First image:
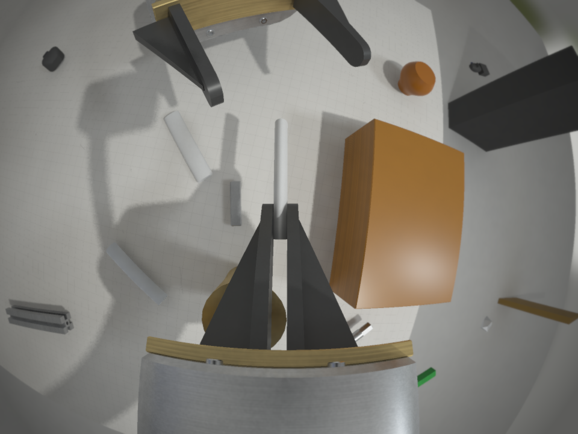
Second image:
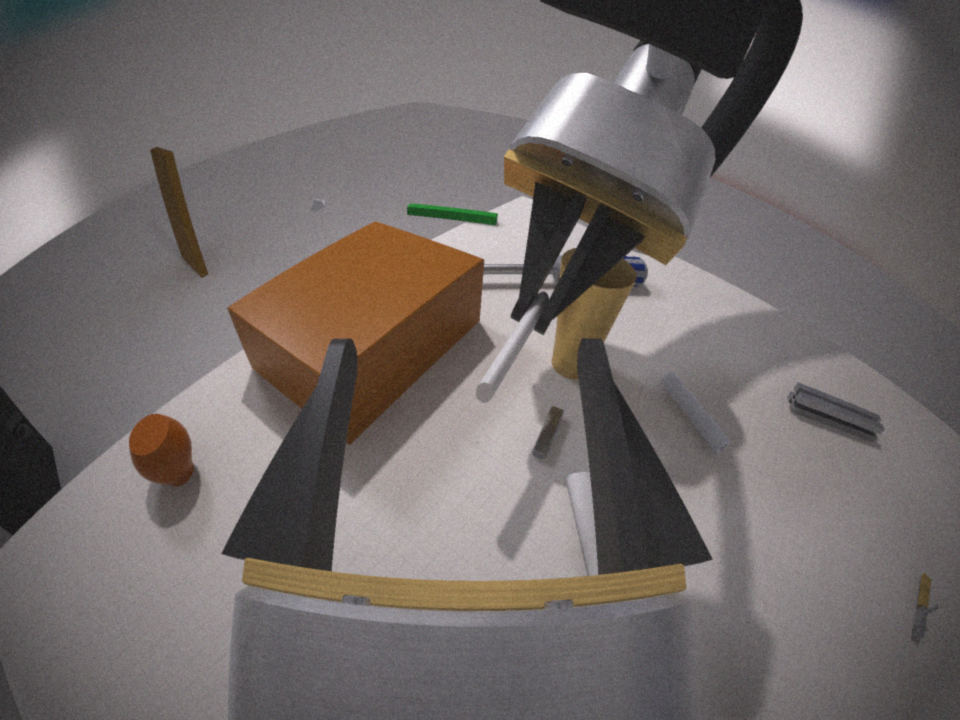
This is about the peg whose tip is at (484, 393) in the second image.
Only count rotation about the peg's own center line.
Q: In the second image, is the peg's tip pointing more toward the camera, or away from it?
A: toward
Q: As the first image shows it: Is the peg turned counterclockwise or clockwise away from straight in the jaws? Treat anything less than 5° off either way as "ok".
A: ok
